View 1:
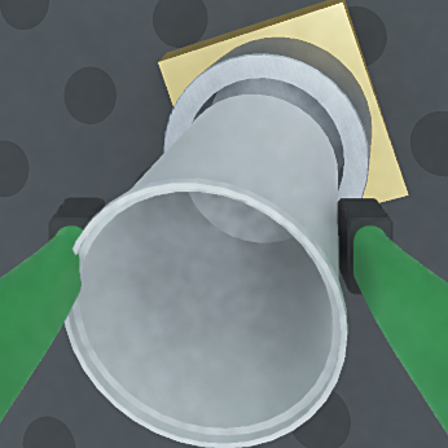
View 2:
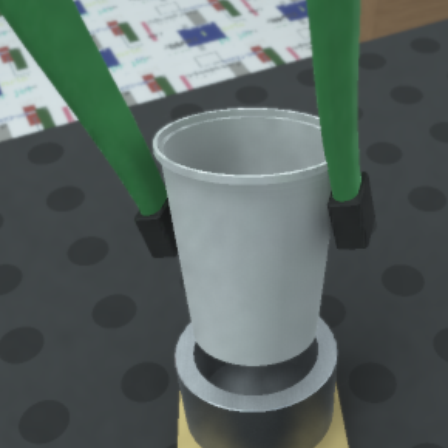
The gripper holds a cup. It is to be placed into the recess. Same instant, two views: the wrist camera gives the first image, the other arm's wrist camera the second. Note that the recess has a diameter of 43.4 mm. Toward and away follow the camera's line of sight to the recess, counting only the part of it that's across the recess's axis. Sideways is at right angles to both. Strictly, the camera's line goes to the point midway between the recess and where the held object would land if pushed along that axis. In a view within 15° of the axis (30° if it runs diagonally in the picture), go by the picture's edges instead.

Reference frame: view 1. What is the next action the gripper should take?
Tilt the cup's tail end 3° left and 6° closer to the camera, pivoting on its leading end. Then slide it straight in.
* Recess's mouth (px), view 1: (263,156)
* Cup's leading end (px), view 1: (257,170)
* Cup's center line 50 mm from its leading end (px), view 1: (215,278)
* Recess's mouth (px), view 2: (255,348)
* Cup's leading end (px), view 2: (255,326)
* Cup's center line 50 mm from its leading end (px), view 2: (251,184)
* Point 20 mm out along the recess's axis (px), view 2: (253,304)
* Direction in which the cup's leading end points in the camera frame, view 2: [0.00, 0.78, 0.63]
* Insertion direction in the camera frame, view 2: [0.02, 0.71, 0.71]
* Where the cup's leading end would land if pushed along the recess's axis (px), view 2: (256,347)
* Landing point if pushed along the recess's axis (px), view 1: (263,159)
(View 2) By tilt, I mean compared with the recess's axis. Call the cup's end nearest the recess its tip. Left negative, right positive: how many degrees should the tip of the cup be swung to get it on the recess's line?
2°
